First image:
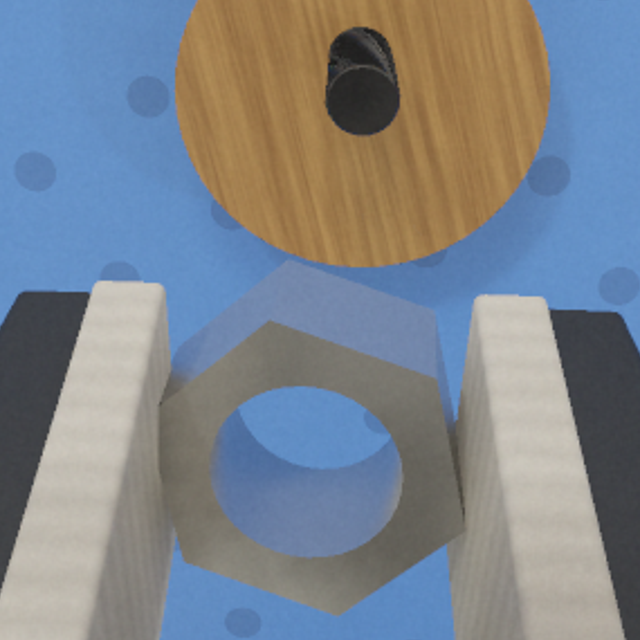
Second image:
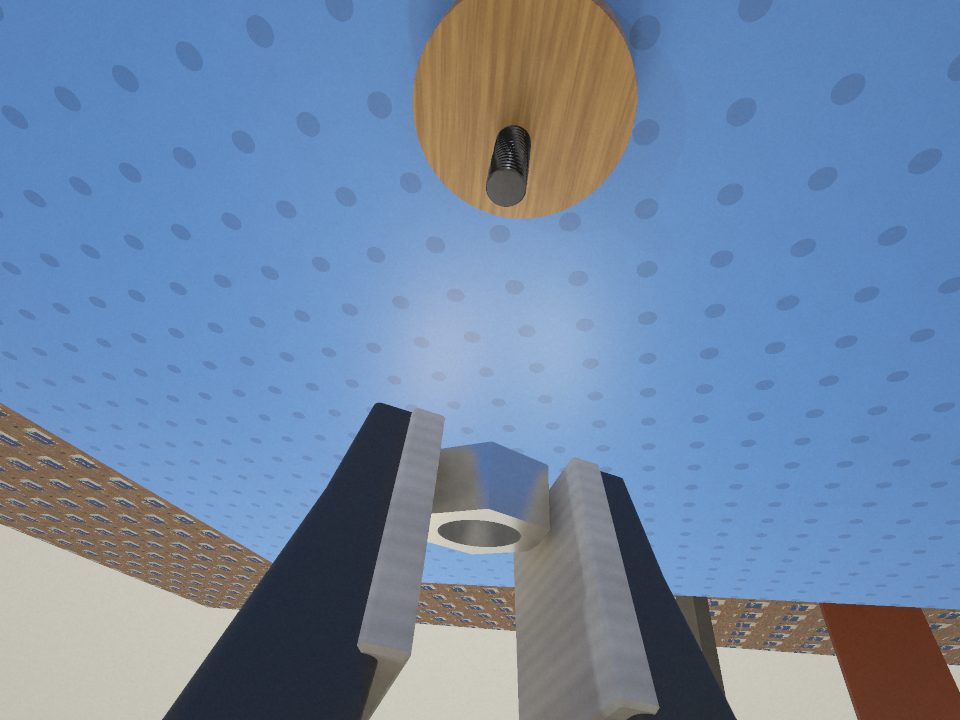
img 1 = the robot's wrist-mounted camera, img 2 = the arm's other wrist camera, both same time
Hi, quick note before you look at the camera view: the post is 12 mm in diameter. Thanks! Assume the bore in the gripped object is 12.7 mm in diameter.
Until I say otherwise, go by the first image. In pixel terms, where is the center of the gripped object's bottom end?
(319, 394)

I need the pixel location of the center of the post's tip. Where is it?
(362, 101)

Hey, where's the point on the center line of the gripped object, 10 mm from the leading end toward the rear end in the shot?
(305, 472)

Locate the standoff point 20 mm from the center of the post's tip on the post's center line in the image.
(364, 141)

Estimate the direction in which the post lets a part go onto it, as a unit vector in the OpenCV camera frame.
[0.04, -0.29, 0.96]

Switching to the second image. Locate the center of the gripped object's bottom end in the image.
(483, 471)

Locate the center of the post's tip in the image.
(505, 189)

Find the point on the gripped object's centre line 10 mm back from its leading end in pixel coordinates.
(479, 533)

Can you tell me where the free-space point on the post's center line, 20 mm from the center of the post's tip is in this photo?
(499, 228)

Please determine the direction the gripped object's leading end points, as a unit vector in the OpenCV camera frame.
[0.07, -0.78, 0.62]

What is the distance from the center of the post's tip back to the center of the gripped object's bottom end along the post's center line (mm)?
86.8

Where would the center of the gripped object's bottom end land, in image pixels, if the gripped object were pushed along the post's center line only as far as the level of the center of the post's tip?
(517, 199)

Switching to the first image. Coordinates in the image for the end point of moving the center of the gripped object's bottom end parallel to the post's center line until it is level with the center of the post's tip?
(334, 90)

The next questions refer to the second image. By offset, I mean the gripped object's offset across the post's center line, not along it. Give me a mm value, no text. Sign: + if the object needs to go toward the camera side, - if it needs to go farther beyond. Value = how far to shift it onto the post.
2.7

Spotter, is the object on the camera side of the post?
No

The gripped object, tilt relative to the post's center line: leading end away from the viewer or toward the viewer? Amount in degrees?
3 degrees toward

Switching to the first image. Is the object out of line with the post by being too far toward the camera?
Yes

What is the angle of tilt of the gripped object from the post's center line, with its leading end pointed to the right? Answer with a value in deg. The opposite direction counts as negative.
4
